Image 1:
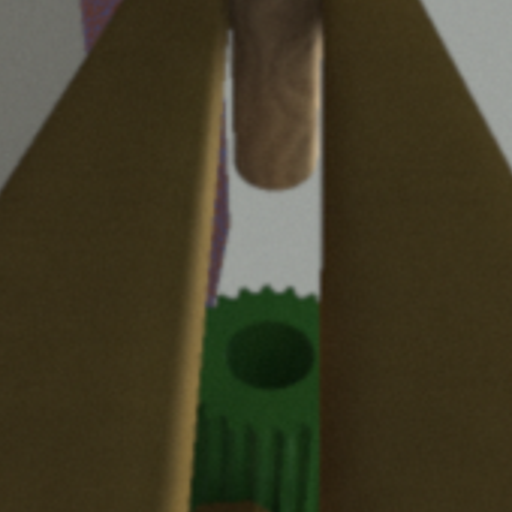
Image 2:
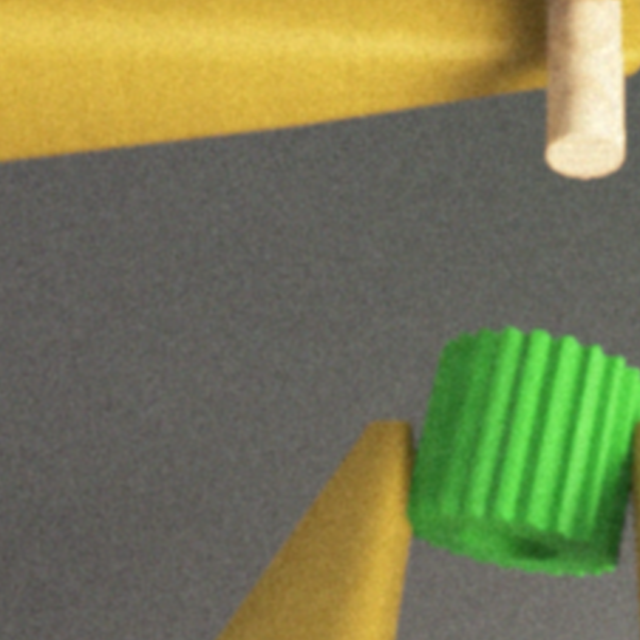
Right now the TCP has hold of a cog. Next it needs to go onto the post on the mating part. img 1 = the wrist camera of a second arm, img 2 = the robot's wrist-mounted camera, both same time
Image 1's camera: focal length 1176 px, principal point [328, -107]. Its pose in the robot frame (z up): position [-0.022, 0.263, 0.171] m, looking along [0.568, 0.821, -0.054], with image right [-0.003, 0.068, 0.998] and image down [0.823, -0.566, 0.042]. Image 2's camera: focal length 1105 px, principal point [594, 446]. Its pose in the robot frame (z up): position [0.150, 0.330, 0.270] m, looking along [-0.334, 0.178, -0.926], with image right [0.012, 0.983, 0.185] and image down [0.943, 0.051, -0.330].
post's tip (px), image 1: [275, 159]
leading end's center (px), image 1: [270, 354]
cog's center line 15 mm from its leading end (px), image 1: [264, 445]
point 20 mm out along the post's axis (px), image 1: [275, 277]
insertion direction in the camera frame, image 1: [0.03, -0.82, -0.57]
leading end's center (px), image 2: [544, 375]
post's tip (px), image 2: [585, 155]
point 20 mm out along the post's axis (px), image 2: [585, 309]
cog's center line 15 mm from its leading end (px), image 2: [517, 504]
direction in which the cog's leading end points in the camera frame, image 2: [0.18, -0.93, 0.32]
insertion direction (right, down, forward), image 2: [-0.01, -0.95, 0.31]
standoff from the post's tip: 28.3 mm
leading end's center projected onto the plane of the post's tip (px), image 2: [546, 152]
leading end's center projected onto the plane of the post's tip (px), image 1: [269, 192]
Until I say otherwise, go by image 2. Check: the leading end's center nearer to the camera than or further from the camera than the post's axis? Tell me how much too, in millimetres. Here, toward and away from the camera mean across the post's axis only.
nearer, 0.6 mm
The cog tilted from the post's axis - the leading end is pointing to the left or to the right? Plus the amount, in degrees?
right, 11°
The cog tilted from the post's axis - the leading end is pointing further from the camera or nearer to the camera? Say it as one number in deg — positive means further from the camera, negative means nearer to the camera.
0
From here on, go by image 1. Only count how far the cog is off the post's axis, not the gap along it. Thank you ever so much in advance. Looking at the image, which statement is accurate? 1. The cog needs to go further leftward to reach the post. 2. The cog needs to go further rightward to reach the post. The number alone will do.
2
